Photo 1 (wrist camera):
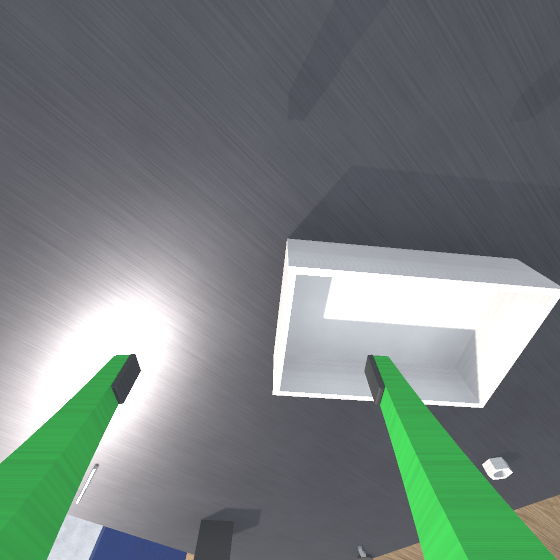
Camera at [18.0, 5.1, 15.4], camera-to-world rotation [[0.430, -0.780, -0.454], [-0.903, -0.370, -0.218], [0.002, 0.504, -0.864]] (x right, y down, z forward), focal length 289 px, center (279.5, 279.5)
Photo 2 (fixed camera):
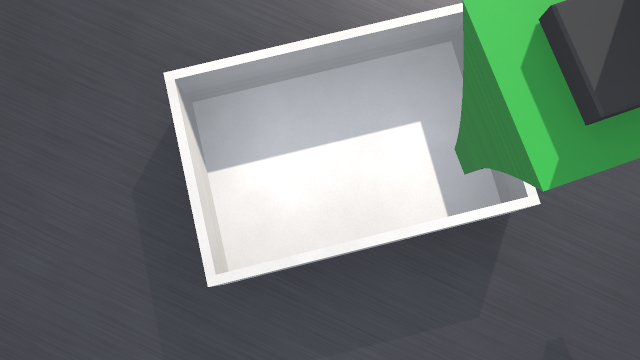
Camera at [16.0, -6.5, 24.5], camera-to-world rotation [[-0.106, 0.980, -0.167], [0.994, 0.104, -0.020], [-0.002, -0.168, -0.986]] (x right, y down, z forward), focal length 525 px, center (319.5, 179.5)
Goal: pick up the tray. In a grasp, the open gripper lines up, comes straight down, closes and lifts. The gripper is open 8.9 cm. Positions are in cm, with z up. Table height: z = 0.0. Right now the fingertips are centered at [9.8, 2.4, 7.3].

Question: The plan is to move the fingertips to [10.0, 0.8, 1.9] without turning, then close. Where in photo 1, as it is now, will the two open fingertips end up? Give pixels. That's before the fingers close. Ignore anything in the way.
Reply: [209, 296] and [367, 297]

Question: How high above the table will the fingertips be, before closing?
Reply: 1.9 cm

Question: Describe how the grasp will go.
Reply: It's held firmly, and lifts cleanly.

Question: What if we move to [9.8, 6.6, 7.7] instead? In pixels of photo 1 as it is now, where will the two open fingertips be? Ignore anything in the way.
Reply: [12, 333] and [267, 334]

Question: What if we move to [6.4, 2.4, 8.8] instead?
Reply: [105, 446] and [327, 447]

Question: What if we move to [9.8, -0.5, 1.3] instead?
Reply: [230, 302] and [381, 302]

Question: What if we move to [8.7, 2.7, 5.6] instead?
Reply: [141, 348] and [336, 349]
